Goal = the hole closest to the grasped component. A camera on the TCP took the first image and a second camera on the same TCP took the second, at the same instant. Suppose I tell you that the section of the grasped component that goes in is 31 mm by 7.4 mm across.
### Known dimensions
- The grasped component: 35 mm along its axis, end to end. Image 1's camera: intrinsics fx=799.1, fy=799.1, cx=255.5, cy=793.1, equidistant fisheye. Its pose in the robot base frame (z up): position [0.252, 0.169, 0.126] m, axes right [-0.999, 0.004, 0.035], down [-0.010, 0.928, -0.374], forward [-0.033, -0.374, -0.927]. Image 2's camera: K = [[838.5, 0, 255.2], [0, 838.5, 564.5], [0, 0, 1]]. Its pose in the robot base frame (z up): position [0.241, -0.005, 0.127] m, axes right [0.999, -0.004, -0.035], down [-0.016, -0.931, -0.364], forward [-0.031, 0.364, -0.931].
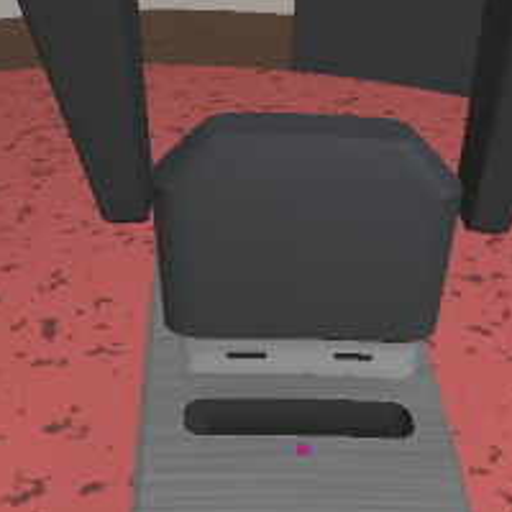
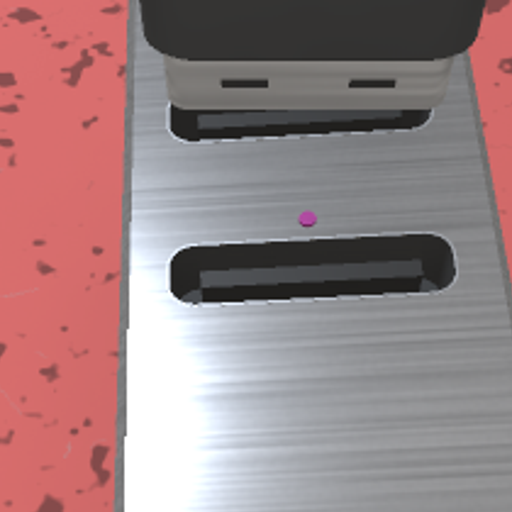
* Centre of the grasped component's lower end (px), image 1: (298, 359)
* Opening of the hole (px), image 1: (299, 416)
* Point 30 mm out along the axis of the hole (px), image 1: (319, 226)
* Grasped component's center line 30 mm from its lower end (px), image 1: (307, 159)
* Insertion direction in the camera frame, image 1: [-0.03, 0.37, 0.93]
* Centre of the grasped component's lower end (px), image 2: (305, 87)
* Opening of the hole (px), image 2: (299, 110)
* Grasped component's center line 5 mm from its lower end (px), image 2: (308, 45)
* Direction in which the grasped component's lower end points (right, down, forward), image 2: [0.00, 0.37, 0.93]
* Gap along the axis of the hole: 6.8 mm
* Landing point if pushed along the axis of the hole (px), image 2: (304, 138)
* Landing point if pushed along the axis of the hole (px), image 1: (294, 396)

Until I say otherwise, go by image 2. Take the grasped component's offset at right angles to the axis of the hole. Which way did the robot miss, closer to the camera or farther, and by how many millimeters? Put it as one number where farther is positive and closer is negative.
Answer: -4.5 mm

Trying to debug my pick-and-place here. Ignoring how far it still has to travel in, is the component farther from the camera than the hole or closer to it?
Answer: Closer

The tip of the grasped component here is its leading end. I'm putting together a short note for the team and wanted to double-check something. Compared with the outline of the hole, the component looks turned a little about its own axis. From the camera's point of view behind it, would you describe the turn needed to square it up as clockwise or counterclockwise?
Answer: Counterclockwise

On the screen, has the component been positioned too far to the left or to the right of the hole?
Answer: It has been positioned too far to the right.

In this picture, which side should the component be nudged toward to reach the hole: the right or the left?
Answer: It should be nudged toward the left.

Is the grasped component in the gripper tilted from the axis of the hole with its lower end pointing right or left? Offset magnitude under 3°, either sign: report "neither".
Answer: neither

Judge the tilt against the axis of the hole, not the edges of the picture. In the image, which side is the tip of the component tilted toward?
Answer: Left
